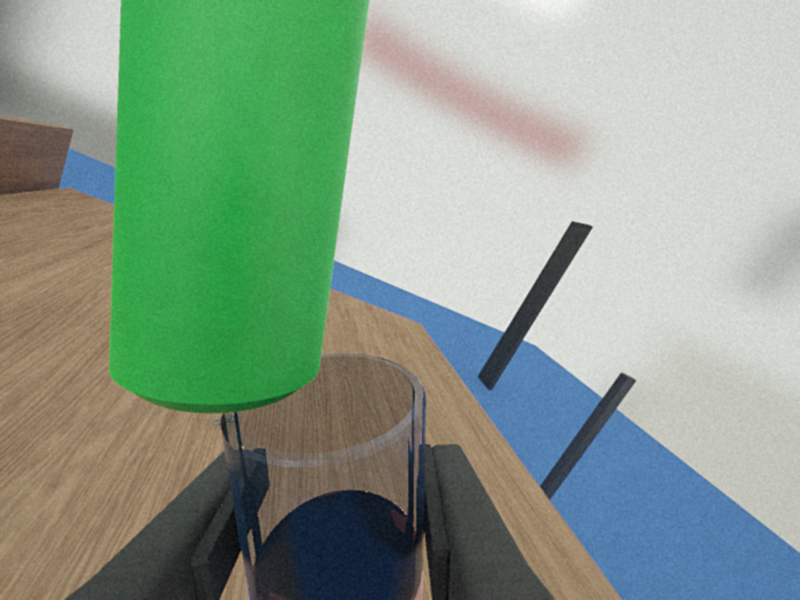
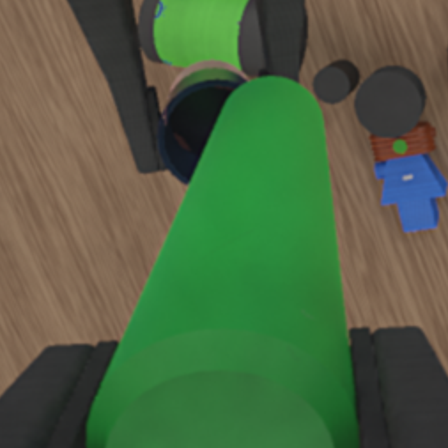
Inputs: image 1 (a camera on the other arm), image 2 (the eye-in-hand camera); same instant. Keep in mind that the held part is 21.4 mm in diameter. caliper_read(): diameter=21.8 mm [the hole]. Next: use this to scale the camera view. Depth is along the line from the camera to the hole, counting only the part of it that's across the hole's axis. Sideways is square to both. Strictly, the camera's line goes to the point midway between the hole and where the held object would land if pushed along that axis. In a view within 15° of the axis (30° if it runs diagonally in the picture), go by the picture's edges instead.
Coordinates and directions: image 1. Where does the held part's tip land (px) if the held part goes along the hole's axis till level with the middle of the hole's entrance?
[229, 401]
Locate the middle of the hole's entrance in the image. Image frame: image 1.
[328, 393]
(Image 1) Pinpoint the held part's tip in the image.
[225, 376]
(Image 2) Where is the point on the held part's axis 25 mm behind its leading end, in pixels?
[265, 168]
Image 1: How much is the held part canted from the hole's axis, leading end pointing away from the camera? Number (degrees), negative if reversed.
-2
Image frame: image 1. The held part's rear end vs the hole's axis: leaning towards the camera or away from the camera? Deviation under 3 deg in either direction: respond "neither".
neither
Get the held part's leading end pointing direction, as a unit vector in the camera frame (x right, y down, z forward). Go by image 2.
[-0.04, -0.27, 0.96]
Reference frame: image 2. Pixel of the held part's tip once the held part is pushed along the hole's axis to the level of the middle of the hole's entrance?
[270, 121]
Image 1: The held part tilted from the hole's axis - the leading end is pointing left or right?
left
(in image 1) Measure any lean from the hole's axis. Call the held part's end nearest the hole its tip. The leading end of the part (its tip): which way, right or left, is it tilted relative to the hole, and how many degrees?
Left, 11°
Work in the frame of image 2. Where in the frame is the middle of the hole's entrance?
[217, 137]
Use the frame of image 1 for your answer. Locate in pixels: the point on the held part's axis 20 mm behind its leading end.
[241, 204]
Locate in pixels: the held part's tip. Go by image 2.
[272, 123]
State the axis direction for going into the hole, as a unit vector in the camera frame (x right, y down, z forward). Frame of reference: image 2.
[-0.20, -0.15, 0.97]
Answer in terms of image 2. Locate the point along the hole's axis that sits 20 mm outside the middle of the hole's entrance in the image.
[220, 159]
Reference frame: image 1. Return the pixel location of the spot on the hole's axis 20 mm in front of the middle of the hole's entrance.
[317, 232]
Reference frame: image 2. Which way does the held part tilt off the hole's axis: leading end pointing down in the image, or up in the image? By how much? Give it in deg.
7 deg up
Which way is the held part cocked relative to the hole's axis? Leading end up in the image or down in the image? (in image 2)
up
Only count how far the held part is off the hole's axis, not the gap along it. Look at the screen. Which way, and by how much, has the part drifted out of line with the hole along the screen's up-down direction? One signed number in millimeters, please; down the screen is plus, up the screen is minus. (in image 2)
-3.1 mm
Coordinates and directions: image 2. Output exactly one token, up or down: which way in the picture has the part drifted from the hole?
up
